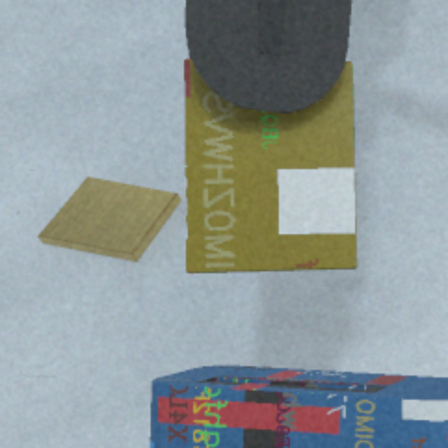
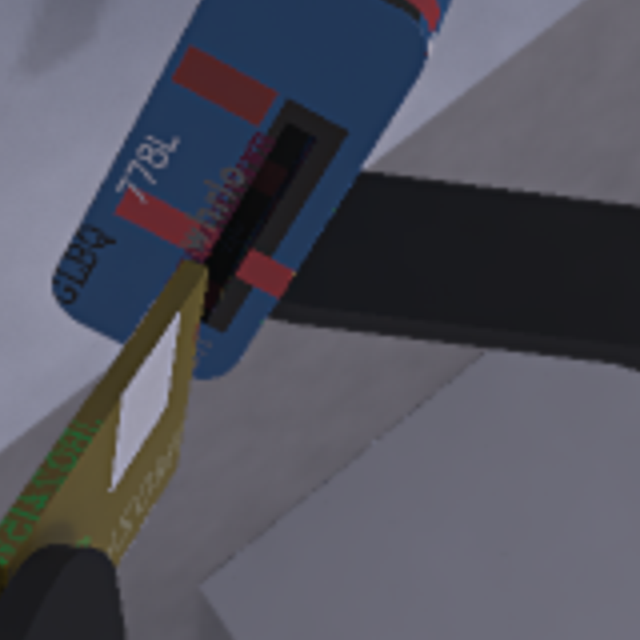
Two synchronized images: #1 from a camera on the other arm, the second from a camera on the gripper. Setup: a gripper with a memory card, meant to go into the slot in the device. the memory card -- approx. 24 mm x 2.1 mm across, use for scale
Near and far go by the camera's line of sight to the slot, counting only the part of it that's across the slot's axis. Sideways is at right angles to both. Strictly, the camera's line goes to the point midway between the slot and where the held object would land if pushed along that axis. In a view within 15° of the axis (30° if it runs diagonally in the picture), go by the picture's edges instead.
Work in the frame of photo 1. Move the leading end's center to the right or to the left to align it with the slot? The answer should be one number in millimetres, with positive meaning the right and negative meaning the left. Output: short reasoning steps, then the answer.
Leading end at (274, 271), slot at (288, 383)
Gap along the axis ≈ 16.9 mm
Pushed straight in, it lands at (270, 383)
Its miss has a component of 17.5 px to the left
Scale that way ≈ 7.09 px/mm
Offset = 17.5 / 7.09 = 2.5 mm
Answer: 2.5

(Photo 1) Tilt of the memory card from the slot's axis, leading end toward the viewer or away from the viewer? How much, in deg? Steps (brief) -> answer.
If it were straight, the memory card would be seen about 87° from end-on
It's seen about 94° from end-on
Its back end leans 94 - 87 = 7° away from the viewer, so its leading end points toward the viewer
Answer: 7° toward

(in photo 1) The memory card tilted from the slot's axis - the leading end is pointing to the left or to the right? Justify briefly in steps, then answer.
Leading end at (274, 271)
20 mm back along its center line: (272, 139)
If it were straight, that would be at (278, 137)
The difference has a component of 6.2 px to the left
At about 7.14 px/mm, that's 6.2 / 7.14 = 0.9 mm
Its back end leans asin(0.9 / 20) = 3° that way, so its leading end points to the right
Answer: right

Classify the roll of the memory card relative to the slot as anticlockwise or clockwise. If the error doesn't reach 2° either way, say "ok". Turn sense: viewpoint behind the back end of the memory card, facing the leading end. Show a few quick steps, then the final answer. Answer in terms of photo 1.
Across its leading end, its midline runs from (188, 273) to (356, 268)
Matched to the slot, that would run from (197, 274) to (351, 267)
So it's rolled about 16° anticlockwise
Answer: anticlockwise

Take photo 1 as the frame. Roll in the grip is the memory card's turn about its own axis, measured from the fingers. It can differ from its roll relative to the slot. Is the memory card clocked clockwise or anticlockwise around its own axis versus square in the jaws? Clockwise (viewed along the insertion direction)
clockwise
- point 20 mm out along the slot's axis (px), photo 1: (292, 251)
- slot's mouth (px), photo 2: (244, 226)
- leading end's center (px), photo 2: (181, 366)
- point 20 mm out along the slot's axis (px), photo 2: (173, 368)
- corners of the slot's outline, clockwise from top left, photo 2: (287, 121), (318, 138), (205, 323), (176, 308)
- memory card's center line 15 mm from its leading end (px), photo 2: (98, 494)
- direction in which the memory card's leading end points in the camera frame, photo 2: [0.22, -0.51, 0.83]
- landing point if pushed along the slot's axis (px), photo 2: (240, 247)
